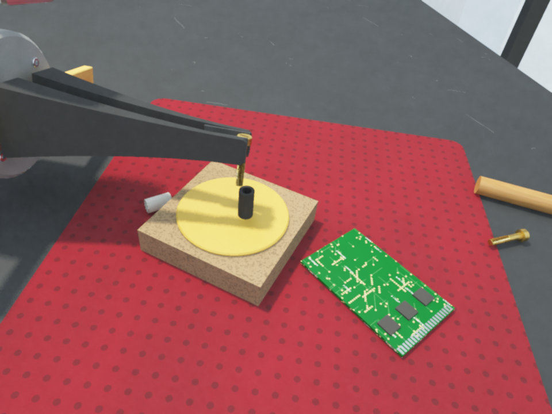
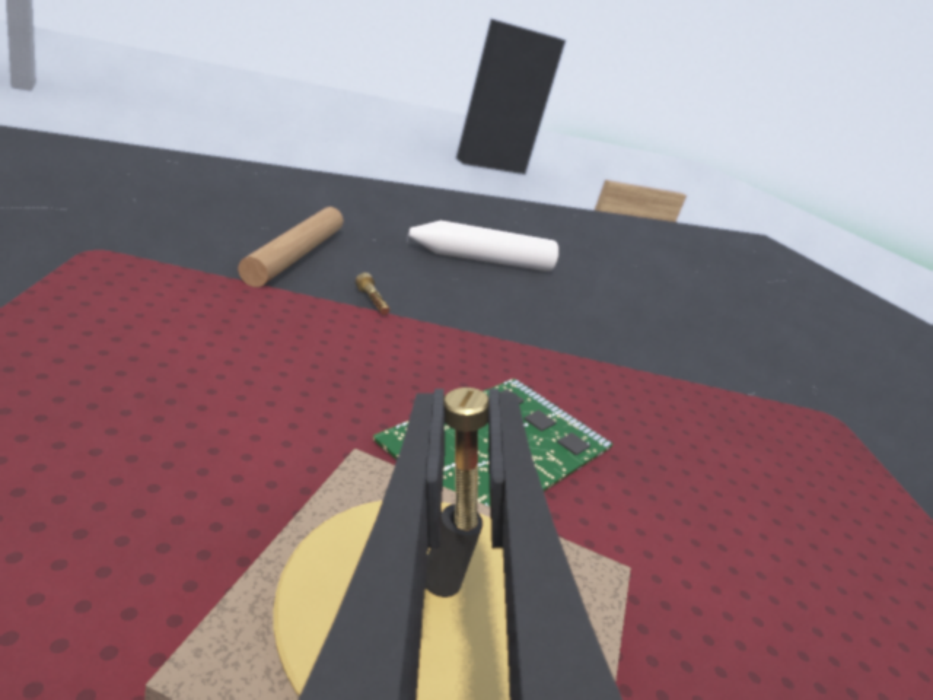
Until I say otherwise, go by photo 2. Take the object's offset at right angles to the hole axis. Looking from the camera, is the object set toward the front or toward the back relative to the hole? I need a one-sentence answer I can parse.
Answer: It is set toward the front.

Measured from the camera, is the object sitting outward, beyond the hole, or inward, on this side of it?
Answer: Inward

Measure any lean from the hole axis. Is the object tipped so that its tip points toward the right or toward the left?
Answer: Its tip points toward the right.

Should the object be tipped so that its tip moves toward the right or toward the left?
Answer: Its tip should move toward the left.
